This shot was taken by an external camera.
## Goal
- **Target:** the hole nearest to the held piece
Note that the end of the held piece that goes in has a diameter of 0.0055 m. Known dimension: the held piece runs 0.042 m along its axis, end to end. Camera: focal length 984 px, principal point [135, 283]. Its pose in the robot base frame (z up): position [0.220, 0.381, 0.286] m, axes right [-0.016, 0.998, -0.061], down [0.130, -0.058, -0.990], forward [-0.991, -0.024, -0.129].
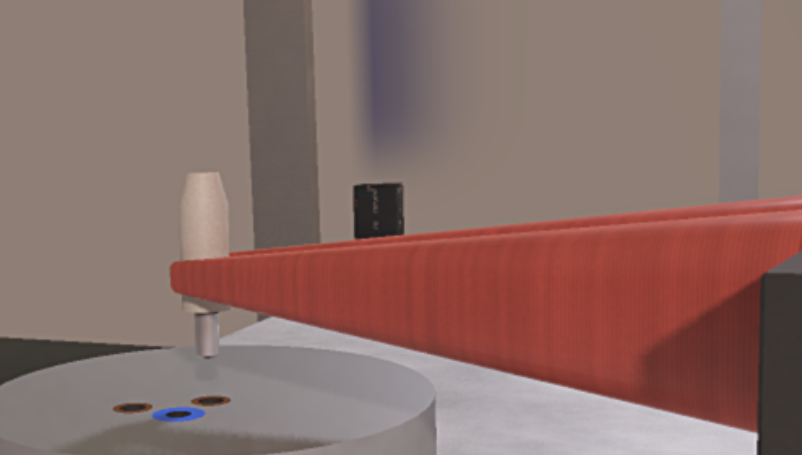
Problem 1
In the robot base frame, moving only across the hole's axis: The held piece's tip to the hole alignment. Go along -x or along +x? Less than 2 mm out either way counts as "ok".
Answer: ok
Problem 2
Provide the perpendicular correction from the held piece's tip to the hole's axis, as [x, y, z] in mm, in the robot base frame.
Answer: [-0.1, 0.3, 0.0]
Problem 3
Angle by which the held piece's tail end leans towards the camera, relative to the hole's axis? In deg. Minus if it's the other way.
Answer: -1.7
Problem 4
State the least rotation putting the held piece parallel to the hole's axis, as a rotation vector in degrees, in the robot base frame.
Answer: [1, 2, 0]
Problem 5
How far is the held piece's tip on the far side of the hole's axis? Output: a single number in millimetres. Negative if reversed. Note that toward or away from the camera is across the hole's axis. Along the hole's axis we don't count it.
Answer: -0.1
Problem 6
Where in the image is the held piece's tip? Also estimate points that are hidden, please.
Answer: [207, 357]
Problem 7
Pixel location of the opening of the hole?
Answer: [210, 400]
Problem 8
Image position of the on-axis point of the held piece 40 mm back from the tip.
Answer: [202, 181]
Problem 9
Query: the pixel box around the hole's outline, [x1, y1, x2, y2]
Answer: [197, 397, 224, 404]
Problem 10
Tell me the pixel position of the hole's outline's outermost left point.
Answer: [197, 401]
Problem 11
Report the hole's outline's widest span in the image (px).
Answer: 26 px
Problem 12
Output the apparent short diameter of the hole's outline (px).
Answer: 7 px
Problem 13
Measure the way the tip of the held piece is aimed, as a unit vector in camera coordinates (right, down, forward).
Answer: [0.03, 0.99, 0.10]
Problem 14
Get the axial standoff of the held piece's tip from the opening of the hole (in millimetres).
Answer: 10.2 mm
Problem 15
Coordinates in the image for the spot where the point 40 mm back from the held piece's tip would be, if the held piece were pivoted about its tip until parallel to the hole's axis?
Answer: [198, 181]
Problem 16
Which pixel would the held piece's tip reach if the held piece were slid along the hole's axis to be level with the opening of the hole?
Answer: [209, 401]
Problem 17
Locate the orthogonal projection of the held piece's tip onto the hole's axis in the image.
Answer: [208, 357]
